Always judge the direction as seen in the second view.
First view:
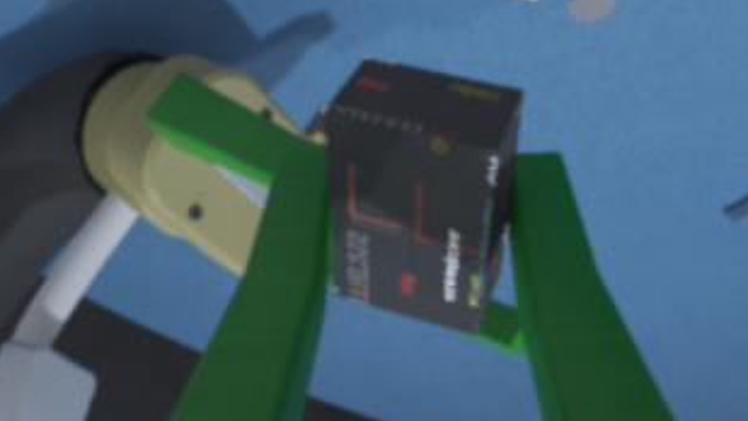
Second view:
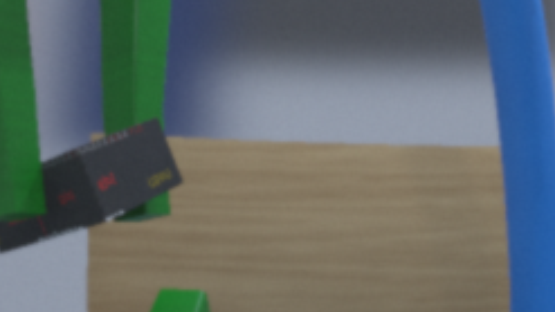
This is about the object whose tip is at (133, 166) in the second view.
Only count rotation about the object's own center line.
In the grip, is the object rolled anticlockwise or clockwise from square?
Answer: anticlockwise
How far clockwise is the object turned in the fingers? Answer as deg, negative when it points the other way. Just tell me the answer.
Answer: -20
